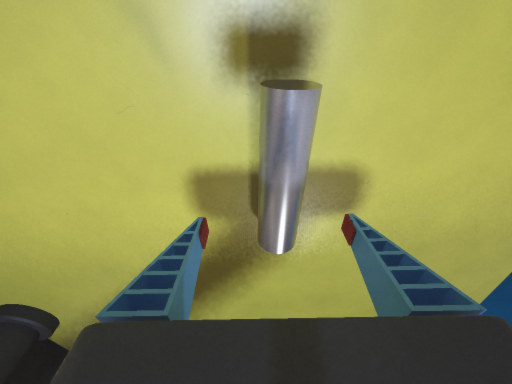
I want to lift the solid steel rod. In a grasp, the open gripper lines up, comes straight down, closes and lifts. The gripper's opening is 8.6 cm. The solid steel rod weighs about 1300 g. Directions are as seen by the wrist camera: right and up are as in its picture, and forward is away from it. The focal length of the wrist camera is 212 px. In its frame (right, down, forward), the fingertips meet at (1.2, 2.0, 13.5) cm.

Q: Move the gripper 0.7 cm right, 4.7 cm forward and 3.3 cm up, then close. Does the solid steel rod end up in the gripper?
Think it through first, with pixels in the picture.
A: Open fingertips: (227, 177) and (328, 174)
Their height above the table: 1.1 cm
Way in: clear.
The fingers overlap it by 2.8 cm from their tips.
Width at the pads: 3.8 cm
Once gripped, the pads press on it head-on.
Weight: about 1300 g
Center of mass: (281, 179), 0.2 cm horizontally from the middle of where it's gripped
The pads can hold that.
Answer: Yes
